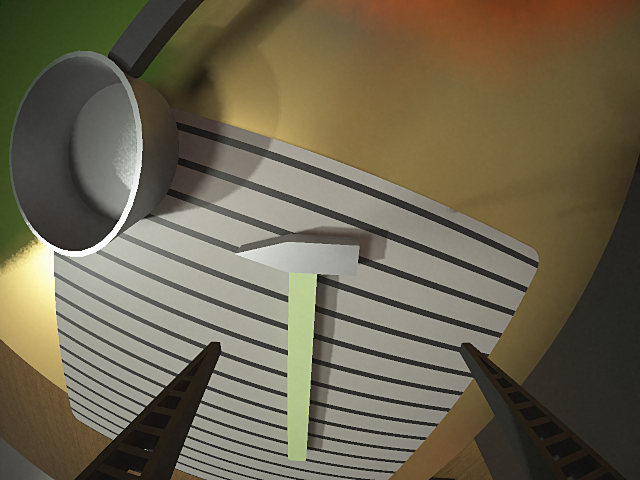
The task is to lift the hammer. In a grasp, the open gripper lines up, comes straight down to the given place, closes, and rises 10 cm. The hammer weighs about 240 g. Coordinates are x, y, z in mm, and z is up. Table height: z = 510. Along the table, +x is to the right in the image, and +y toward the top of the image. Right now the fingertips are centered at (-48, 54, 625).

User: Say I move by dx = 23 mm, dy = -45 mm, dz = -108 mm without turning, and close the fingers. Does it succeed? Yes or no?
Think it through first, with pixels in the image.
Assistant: Open fingertips: (302, 313) and (421, 312)
Their height above the table: 7 mm
Way in: a finger hits the hammer at (301, 320).
Answer: No

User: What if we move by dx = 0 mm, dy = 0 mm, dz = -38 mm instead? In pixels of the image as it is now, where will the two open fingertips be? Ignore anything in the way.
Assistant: (243, 301) and (430, 303)

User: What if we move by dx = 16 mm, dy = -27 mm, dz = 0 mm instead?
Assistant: (270, 402) and (478, 393)
